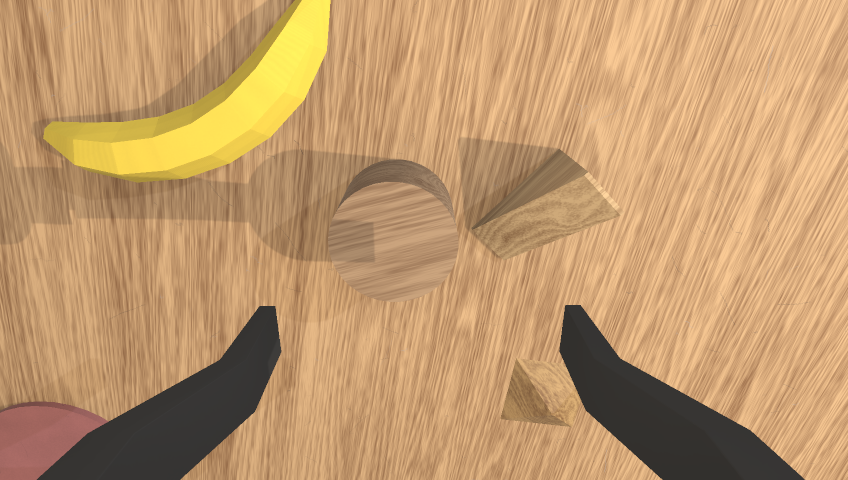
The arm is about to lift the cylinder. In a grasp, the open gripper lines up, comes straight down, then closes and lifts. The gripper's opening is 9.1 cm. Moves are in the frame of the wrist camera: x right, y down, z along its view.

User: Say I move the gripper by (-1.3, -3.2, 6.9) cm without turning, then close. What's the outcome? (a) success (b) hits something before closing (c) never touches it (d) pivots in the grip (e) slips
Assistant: a

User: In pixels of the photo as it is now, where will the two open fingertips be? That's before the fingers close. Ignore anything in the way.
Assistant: (294, 232) and (491, 232)

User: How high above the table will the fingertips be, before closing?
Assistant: 2.4 cm
